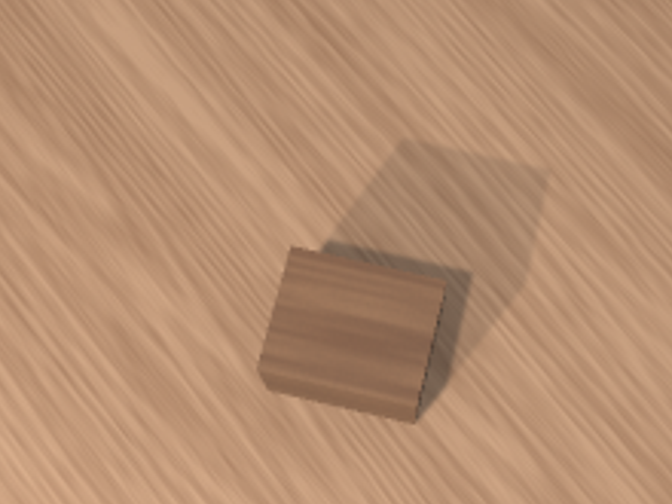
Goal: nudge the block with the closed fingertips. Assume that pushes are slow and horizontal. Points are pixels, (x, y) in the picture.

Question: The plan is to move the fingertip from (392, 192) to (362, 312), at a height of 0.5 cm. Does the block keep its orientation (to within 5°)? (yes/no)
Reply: yes
